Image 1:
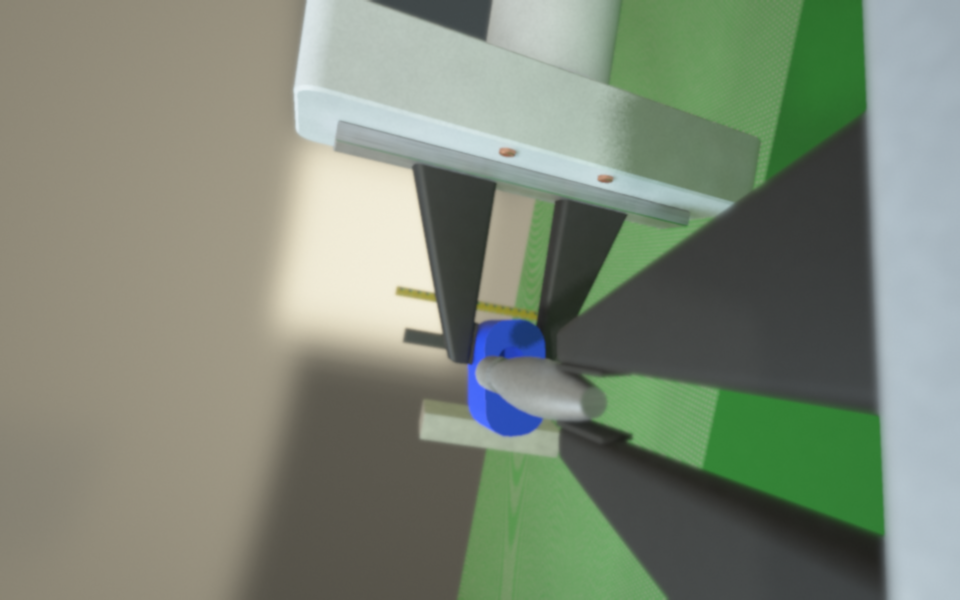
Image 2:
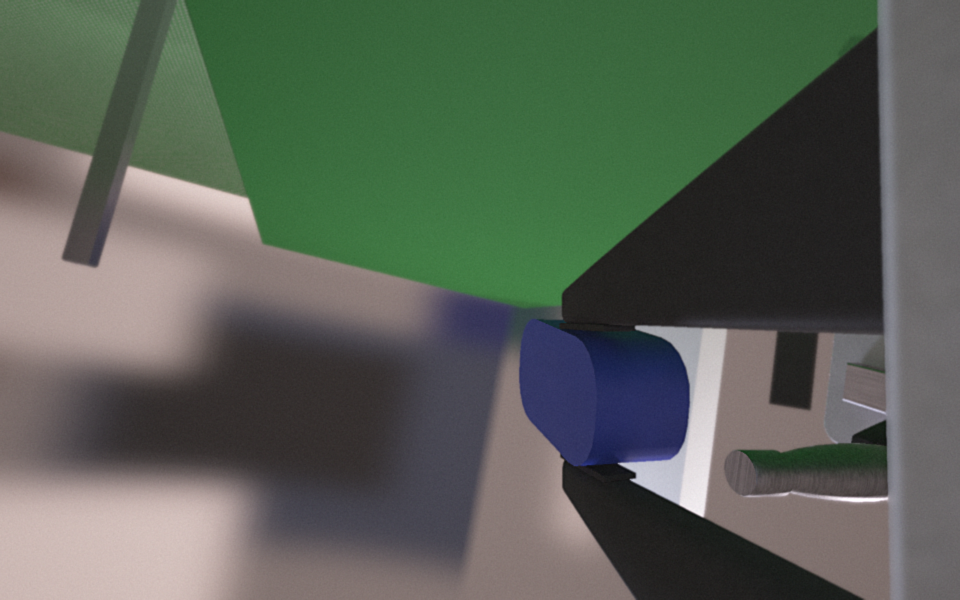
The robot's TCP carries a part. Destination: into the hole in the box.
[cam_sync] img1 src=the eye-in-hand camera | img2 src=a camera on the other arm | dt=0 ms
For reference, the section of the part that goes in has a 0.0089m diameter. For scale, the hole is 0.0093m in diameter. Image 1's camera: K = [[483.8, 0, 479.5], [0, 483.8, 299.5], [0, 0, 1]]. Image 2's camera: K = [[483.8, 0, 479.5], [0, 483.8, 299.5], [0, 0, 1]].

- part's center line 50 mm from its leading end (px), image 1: [588, 401]
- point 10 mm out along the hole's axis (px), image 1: [524, 363]
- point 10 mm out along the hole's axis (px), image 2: [689, 396]
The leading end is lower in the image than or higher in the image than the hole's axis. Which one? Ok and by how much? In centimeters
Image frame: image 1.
lower, 0.44 cm
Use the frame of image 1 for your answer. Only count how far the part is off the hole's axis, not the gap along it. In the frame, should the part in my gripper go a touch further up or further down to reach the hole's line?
up
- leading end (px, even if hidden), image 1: [491, 372]
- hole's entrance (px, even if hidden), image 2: [642, 397]
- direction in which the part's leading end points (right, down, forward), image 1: [-0.30, 0.05, 0.95]
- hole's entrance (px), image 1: [511, 361]
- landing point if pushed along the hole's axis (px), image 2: [633, 480]
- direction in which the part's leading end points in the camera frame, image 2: [-0.97, -0.07, -0.22]
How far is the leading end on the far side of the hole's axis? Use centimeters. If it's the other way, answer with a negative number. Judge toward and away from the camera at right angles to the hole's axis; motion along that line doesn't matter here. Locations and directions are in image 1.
-1.53
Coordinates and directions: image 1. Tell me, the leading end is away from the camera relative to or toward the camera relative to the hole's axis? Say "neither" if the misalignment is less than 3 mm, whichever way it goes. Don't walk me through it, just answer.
toward
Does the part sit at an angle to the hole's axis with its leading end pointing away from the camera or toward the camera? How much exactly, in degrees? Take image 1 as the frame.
away, 3°
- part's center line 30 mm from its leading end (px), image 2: [859, 471]
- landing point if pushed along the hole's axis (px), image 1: [463, 364]
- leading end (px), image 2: [739, 472]
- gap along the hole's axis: 2.32 cm
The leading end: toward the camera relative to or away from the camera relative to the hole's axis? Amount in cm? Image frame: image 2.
away, 0.67 cm
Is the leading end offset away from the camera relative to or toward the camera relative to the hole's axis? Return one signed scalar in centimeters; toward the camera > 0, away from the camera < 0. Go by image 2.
-0.67
